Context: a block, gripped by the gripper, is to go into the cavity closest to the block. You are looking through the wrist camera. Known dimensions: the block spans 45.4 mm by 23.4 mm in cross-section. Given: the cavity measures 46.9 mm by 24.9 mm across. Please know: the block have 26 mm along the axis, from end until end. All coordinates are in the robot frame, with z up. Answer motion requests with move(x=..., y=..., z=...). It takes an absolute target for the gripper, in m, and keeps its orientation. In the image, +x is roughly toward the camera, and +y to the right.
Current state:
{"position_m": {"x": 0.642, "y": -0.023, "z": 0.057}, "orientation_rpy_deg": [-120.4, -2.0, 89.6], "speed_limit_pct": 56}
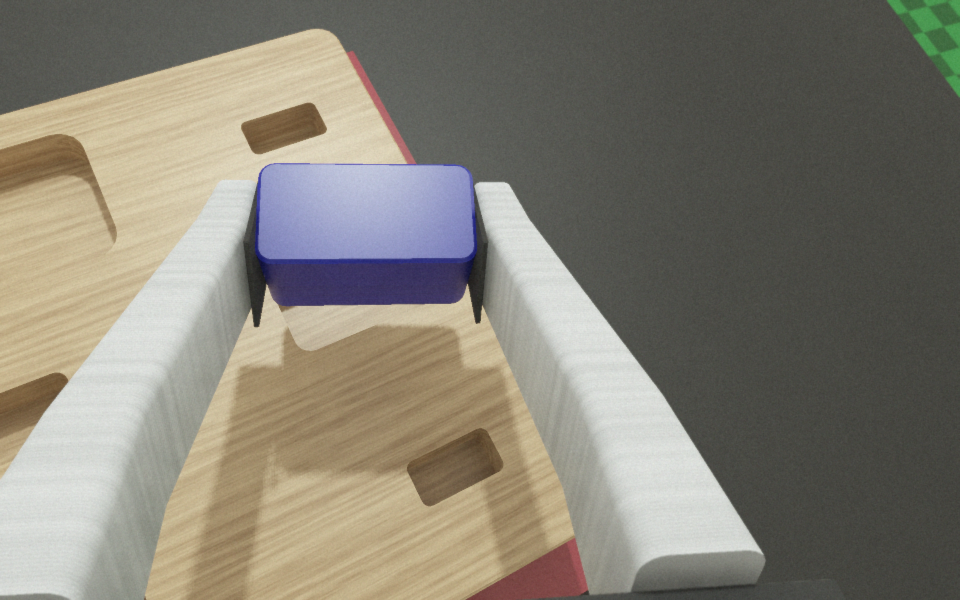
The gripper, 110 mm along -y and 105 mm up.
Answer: move(x=0.642, y=-0.133, z=0.162)
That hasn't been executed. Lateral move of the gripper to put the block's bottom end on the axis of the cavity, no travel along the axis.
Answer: move(x=0.635, y=-0.024, z=0.057)
